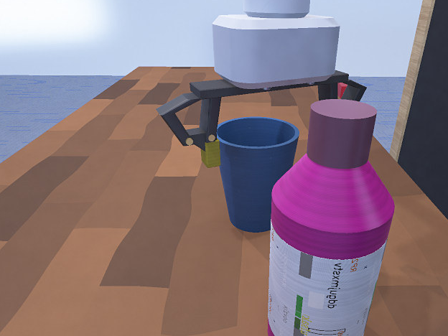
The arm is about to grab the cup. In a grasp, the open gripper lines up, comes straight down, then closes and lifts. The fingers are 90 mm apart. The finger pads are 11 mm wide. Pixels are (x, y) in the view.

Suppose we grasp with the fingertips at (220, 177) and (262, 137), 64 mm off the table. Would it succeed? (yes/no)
yes
